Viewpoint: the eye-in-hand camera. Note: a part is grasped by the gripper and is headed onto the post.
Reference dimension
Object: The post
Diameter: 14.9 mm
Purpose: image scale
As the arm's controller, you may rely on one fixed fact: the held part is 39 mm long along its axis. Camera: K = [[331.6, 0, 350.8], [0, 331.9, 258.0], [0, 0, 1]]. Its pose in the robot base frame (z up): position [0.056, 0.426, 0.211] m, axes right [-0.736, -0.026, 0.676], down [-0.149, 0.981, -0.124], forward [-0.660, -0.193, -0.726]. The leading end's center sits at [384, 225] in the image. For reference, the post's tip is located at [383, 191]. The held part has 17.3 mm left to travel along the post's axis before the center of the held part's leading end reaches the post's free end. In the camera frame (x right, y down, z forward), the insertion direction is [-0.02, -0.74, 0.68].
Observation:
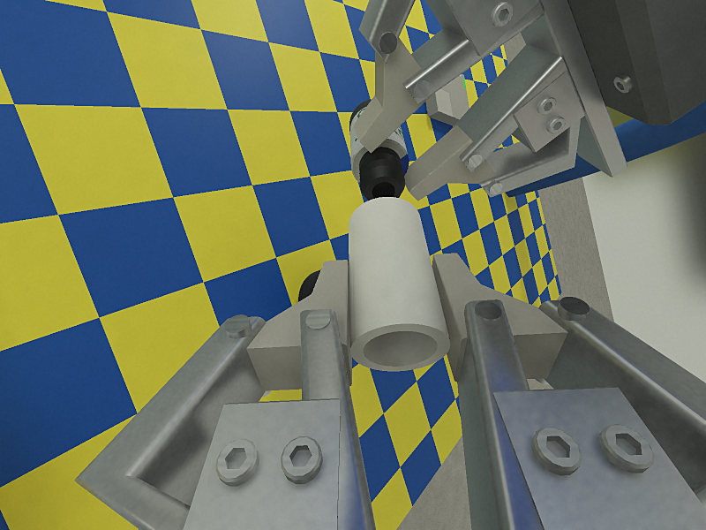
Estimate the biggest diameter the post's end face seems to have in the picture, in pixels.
36 px
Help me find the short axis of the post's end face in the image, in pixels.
29 px
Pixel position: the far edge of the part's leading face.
[387, 250]
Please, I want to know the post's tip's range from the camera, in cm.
11.0 cm
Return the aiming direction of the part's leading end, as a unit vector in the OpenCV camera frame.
[-0.02, -0.74, 0.68]
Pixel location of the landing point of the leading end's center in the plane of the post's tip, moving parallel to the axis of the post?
[379, 189]
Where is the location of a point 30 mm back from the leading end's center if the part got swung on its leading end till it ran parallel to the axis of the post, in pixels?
[395, 314]
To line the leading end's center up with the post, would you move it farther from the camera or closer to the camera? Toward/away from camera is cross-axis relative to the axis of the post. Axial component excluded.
Farther
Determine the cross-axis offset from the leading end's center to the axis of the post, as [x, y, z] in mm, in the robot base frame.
[-1.5, 0.5, 0.2]
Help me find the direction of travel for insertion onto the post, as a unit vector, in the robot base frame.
[-0.33, -0.85, -0.41]
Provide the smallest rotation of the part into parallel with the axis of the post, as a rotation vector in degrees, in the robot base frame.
[0, 0, 0]
